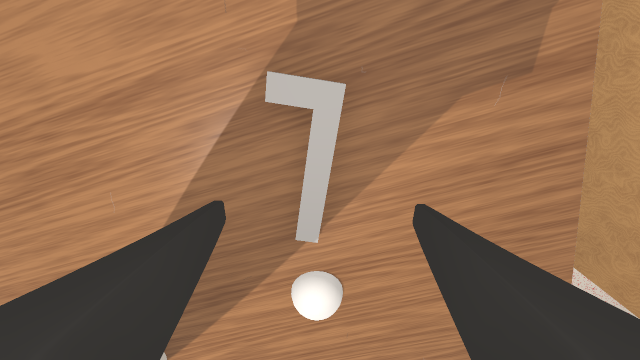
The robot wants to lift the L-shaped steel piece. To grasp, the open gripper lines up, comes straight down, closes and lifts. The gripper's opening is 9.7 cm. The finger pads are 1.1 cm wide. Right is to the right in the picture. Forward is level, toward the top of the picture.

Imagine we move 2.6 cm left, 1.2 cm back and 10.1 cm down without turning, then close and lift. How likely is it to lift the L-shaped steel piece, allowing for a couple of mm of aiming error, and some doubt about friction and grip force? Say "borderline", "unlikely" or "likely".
borderline

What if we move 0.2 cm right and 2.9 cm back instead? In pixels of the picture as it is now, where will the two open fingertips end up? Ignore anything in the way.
[235, 255] and [409, 258]

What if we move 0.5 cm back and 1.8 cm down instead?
[236, 201] and [402, 204]
